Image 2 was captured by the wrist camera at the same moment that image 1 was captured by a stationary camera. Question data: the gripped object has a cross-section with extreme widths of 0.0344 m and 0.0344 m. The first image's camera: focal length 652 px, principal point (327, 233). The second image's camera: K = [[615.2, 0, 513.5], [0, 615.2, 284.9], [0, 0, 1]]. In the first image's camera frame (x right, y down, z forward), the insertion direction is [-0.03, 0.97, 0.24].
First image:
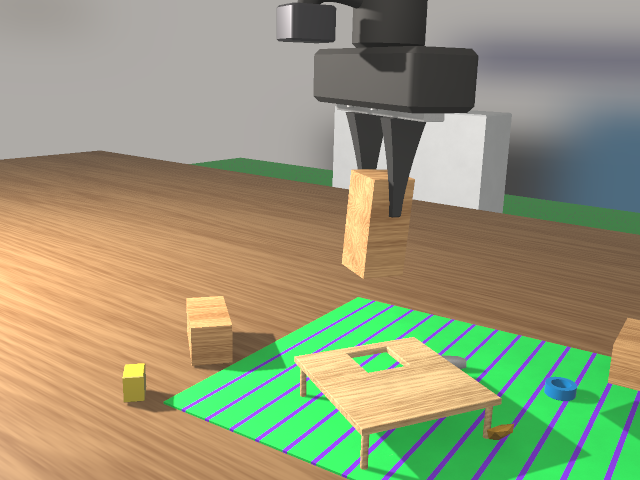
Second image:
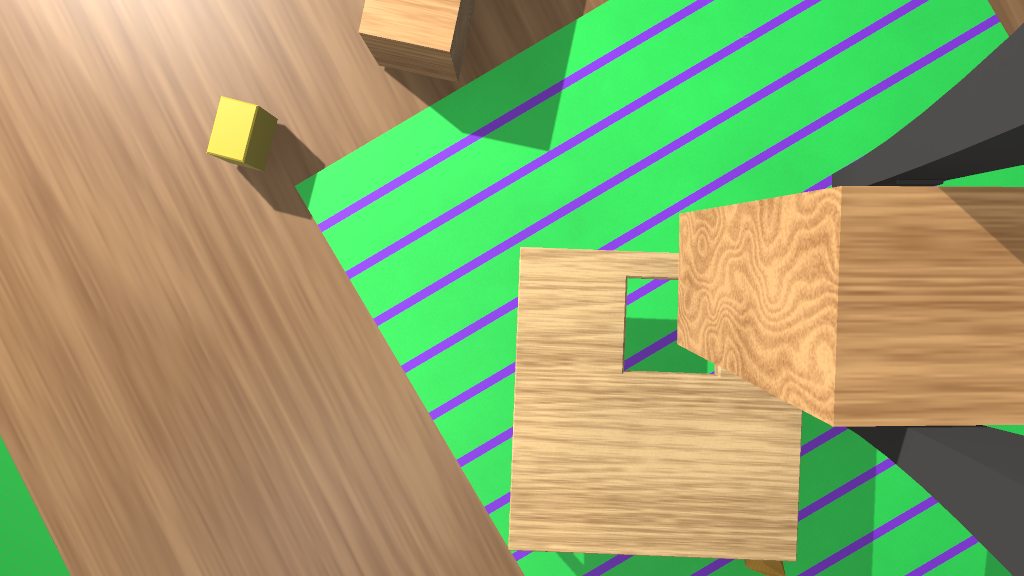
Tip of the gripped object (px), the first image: (371, 269)
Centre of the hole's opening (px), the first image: (378, 359)
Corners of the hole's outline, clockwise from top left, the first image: (347, 353), (386, 346), (409, 364), (368, 372)
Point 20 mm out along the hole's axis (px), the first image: (379, 334)
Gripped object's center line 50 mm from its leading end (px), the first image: (379, 206)
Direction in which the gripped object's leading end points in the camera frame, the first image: [-0.09, 0.96, 0.28]
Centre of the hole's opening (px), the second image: (673, 326)
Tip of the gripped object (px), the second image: (742, 279)
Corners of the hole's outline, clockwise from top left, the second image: (628, 278), (722, 281), (718, 375), (624, 372)
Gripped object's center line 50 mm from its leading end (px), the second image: (854, 294)
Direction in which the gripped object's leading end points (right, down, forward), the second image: [-0.04, -0.06, 1.00]
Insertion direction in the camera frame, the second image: [0.00, 0.00, 1.00]
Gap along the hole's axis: 67.2 mm
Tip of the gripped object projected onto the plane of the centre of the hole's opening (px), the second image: (675, 281)
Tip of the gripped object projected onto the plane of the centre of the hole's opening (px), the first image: (367, 350)
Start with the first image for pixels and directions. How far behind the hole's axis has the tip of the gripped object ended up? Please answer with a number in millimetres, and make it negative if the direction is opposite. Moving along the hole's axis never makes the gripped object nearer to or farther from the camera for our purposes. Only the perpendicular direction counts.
15.1
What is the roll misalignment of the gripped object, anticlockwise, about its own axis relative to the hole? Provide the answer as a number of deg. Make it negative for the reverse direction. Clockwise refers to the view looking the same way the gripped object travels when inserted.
2
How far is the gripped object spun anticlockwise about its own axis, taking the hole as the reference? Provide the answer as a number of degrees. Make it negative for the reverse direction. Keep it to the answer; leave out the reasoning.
2
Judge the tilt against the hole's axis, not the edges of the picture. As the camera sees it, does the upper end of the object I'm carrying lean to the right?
Yes
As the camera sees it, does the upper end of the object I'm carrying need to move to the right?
No
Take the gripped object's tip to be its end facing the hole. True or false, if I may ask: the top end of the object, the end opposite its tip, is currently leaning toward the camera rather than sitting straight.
True
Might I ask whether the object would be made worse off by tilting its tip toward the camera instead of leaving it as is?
No
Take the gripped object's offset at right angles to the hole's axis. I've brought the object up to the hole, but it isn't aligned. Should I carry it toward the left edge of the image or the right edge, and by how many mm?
The right edge, 8.2 mm
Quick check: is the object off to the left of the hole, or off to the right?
It's off to the left.
